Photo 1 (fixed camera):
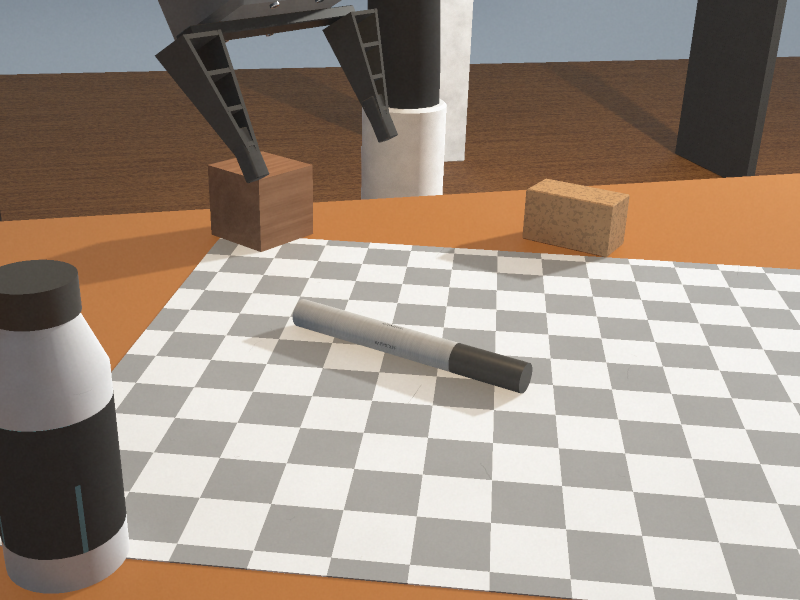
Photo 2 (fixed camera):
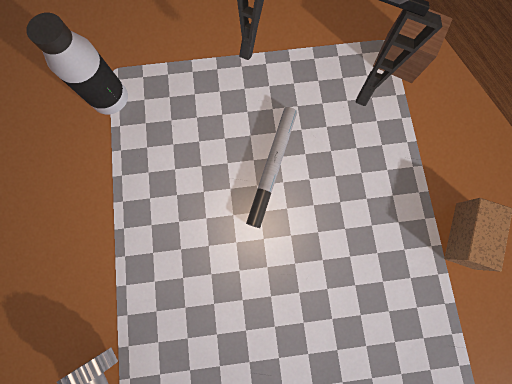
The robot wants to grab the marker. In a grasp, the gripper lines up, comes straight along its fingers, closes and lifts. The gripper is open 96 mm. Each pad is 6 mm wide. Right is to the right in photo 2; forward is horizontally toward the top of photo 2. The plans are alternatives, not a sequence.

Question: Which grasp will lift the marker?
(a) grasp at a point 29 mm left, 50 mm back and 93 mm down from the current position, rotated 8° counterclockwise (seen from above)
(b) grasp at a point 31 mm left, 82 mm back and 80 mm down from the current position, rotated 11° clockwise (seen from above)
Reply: (a)

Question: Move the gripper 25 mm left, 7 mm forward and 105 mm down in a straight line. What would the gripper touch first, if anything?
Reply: The table

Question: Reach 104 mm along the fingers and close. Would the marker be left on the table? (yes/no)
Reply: no

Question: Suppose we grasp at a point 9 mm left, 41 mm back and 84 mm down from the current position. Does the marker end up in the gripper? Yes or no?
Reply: No

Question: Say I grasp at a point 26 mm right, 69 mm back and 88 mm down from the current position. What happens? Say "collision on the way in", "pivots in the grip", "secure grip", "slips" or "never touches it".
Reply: collision on the way in

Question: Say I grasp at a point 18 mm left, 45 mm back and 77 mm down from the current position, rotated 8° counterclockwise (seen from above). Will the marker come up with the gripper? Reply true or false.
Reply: false

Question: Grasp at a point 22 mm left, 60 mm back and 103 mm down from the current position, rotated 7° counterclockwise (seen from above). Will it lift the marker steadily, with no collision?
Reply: No
